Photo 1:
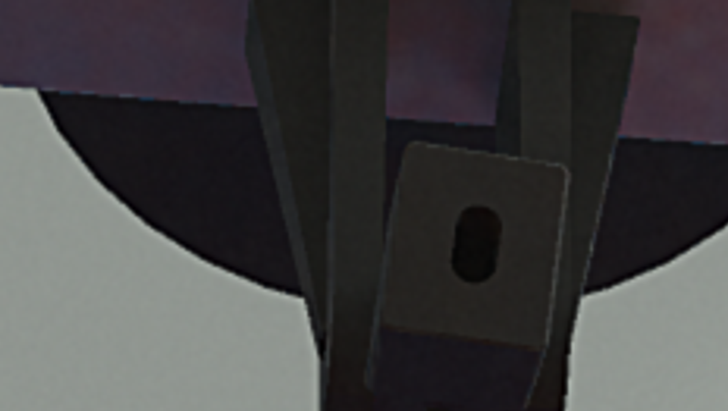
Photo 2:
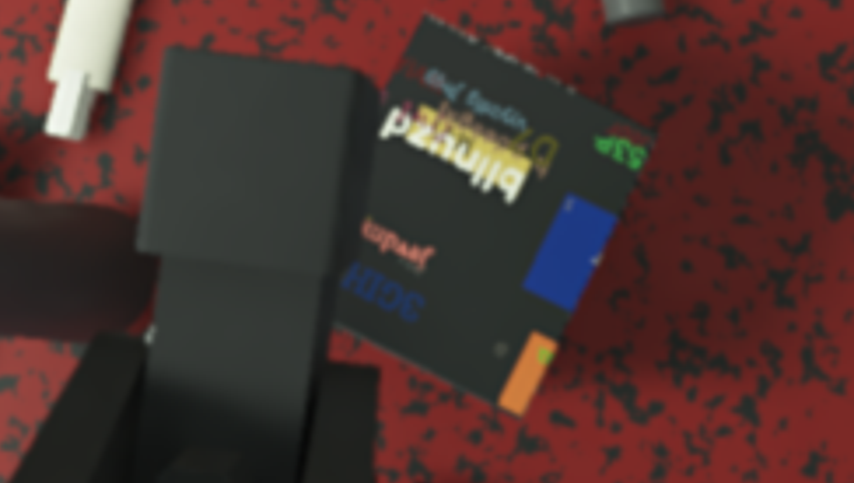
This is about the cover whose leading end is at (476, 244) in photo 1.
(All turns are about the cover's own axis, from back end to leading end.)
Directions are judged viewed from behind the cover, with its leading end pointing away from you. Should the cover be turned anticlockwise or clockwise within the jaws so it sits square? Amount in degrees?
Clockwise, 5°
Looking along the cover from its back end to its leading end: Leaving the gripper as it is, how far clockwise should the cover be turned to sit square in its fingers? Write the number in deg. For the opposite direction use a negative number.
+5
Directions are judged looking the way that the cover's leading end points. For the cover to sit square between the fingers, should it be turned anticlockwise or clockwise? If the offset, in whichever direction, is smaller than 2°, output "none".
Clockwise
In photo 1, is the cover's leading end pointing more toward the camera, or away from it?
Toward
